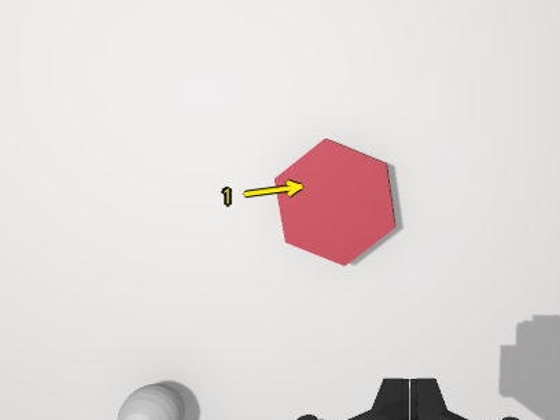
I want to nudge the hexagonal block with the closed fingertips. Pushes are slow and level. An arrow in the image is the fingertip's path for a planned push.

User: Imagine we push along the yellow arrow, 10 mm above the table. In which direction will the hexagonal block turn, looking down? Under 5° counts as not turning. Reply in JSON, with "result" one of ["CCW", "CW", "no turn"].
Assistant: {"result": "CW"}
